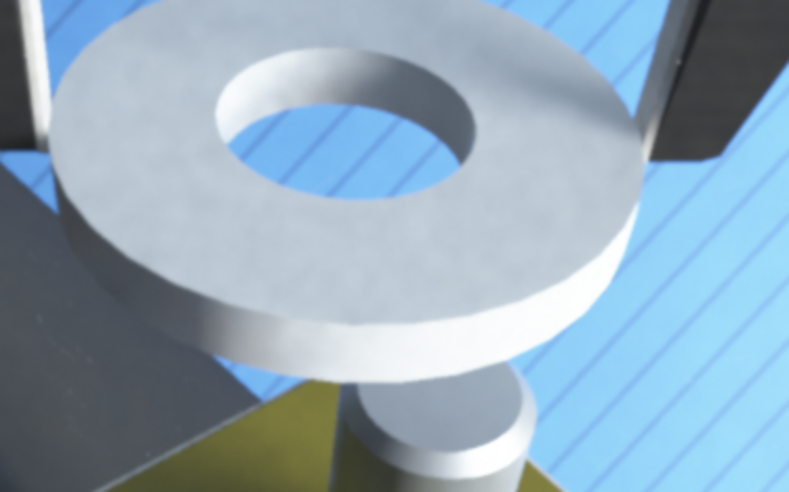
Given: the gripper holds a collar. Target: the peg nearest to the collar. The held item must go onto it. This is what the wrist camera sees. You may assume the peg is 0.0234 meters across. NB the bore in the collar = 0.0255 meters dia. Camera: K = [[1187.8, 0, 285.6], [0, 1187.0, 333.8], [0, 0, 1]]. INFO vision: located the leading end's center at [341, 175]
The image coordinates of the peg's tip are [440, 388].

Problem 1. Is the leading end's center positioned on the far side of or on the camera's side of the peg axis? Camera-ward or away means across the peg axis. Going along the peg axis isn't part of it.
far side
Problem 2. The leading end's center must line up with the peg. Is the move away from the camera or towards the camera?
towards
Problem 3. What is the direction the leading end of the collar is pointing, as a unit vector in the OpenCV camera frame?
[-0.05, 0.70, 0.71]
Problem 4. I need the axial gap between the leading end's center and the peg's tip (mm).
27.9
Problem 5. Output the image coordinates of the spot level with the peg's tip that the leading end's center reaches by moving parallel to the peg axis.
[322, 363]
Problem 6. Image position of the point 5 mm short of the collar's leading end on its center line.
[345, 135]
